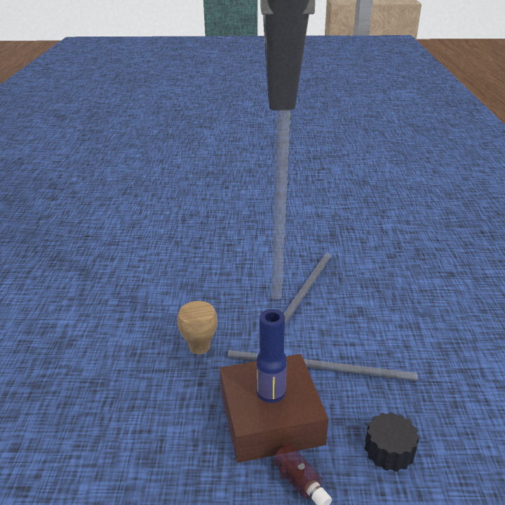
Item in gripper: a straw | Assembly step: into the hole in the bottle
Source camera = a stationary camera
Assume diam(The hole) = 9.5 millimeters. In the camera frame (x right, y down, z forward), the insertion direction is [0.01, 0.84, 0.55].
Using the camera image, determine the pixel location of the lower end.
(276, 296)

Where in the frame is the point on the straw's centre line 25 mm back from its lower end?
(277, 262)

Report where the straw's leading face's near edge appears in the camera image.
(276, 299)

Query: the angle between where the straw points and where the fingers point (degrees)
6

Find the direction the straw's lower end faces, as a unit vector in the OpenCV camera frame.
[-0.01, 0.86, 0.51]

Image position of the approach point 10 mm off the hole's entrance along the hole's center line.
(272, 304)

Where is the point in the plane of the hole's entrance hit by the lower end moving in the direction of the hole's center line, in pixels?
(276, 309)

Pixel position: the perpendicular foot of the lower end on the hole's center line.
(272, 303)

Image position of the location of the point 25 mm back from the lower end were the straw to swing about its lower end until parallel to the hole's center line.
(277, 263)

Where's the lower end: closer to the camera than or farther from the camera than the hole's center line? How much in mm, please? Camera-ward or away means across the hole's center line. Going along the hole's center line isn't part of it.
7.4 mm farther

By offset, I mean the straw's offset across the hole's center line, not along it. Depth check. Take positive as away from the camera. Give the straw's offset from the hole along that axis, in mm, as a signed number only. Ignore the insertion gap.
+7.4

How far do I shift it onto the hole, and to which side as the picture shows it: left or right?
2.4 mm to the left

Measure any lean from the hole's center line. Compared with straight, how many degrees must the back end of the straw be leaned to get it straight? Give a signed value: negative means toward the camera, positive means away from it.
-3°

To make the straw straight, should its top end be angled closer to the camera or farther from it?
It should be angled closer to the camera.
